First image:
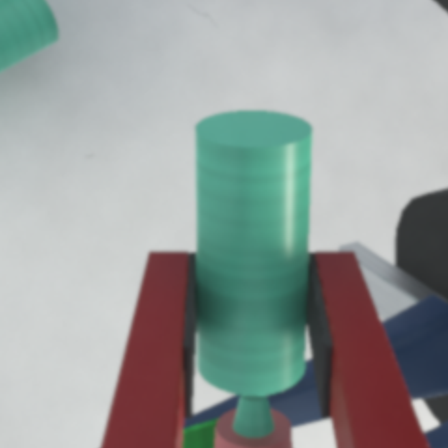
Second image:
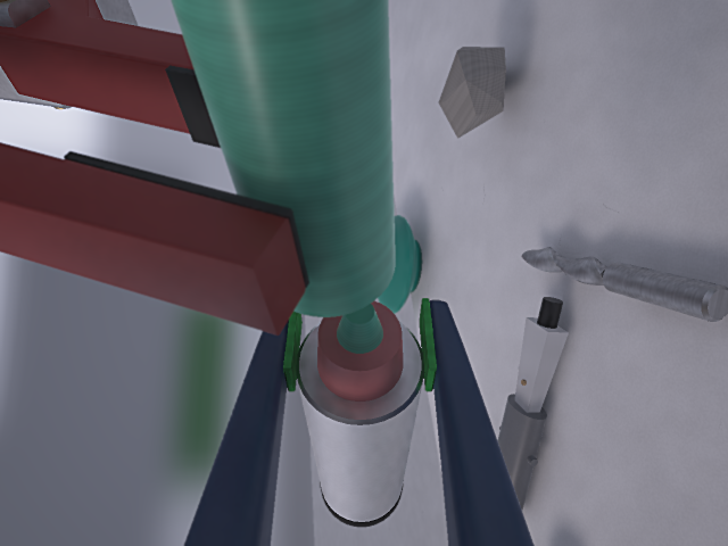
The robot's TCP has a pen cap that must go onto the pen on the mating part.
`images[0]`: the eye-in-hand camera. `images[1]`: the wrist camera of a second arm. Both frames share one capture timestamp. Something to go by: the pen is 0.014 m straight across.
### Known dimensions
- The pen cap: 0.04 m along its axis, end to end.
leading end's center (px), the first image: (250, 366)
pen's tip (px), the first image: (253, 395)
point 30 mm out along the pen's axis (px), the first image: (253, 223)
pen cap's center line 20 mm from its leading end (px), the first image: (252, 251)
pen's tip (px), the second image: (359, 311)
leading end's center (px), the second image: (330, 264)
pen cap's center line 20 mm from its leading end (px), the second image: (308, 139)
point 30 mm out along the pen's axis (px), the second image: (357, 136)
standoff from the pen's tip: 8 mm
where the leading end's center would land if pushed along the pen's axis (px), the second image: (333, 298)
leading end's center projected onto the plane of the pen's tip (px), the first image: (250, 409)

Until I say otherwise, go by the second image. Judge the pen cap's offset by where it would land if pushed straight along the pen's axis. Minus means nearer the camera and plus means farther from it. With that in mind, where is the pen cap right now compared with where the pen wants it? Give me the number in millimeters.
+2 mm

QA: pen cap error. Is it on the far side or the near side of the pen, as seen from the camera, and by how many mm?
Far side, 2 mm

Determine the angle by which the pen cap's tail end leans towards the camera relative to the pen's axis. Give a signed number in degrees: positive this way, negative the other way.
-1

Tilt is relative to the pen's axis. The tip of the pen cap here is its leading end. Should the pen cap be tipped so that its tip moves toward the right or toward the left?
Its tip should move toward the left.

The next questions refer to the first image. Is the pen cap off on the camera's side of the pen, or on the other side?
the camera's side
